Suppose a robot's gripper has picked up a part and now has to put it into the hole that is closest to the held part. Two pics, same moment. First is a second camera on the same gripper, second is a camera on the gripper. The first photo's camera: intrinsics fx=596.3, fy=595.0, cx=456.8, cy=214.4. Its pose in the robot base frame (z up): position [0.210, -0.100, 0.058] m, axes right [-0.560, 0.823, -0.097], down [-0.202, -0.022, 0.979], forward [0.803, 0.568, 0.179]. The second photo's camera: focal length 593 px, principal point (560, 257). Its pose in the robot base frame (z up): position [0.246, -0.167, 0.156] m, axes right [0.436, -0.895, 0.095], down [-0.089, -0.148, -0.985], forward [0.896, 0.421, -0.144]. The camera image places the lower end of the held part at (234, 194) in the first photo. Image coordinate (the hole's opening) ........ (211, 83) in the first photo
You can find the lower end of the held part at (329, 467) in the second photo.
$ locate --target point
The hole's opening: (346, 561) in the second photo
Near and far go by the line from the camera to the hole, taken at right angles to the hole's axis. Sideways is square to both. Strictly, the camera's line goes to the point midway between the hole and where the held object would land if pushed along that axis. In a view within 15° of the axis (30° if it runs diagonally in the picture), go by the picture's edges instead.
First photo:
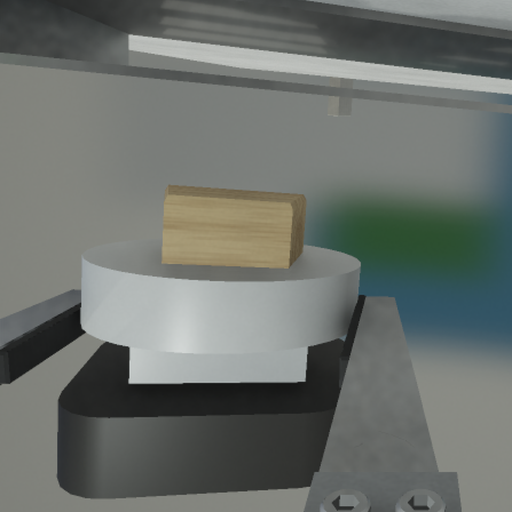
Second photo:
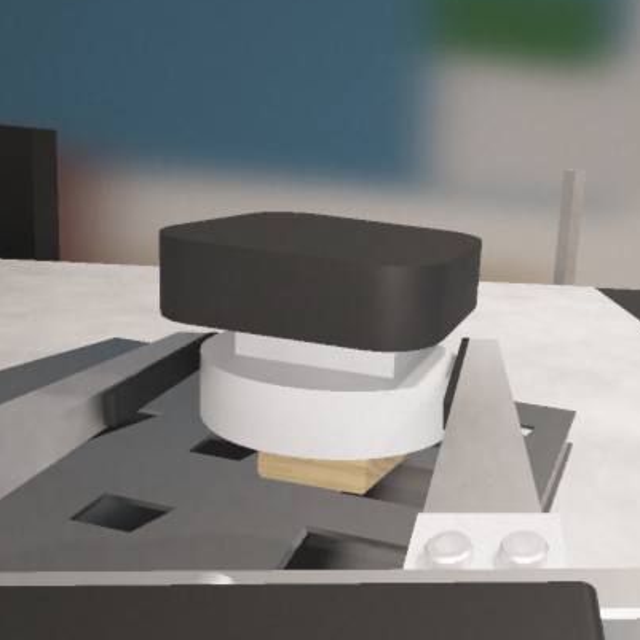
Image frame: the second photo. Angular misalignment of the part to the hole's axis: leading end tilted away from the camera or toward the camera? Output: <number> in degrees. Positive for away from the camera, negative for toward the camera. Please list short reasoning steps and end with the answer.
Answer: If it were straight, the part would be seen about 62° from end-on
It's seen about 60° from end-on
Its rear end leans 62 - 60 = 2° toward the camera, so its leading end points away from the camera
Answer: 2
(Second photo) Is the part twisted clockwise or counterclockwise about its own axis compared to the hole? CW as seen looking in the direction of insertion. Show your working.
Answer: Across its leading end, its midline runs from (271, 457) to (388, 477)
Matched to the hole, that would run from (273, 455) to (387, 479)
So it's rolled about 4° counterclockwise
Answer: Counterclockwise
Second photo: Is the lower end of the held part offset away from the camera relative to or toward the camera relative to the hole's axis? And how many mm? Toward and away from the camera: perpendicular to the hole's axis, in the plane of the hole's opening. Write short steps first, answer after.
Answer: The second photo: leading end at (329, 467), hole at (346, 561)
The first photo: leading end at (234, 194), hole at (211, 83)
Let g be the gap along the axis, d the offset away from the second photo's camera, and s the offset to the right in the second photo
s ≈ -4.8 mm
In the second photo it looks 20.5 mm out along the axis: 0.82 g + 0.58 d + 0.01 s = 20.5
In the first photo it looks 23.5 mm out along the axis: 1.0 g = 23.5
Solving: g = 23.5 mm, d = 2.2 mm
Answer: Away, 2.2 mm
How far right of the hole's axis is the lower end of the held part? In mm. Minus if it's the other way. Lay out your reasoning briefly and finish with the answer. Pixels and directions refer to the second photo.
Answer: Leading end at (329, 467), hole at (346, 561)
Gap along the axis ≈ 23.5 mm
Pushed straight in, it lands at (325, 557)
Its miss has a component of 21.1 px left
Scale that way ≈ 4.43 px/mm
Offset = 21.1 / 4.43 = 4.8 mm
Answer: -4.8
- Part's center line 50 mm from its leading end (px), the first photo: (223, 406)
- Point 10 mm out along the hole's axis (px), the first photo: (209, 131)
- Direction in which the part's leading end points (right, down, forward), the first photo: [0.11, -0.98, -0.14]
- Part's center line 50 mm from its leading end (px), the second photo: (337, 262)
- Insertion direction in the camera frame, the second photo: [-0.09, 0.99, 0.14]
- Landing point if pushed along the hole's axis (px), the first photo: (237, 86)
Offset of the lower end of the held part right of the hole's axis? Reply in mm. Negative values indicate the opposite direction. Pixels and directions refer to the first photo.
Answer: 5.3
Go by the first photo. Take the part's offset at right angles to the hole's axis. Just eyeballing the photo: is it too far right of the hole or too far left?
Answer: It's too far right.
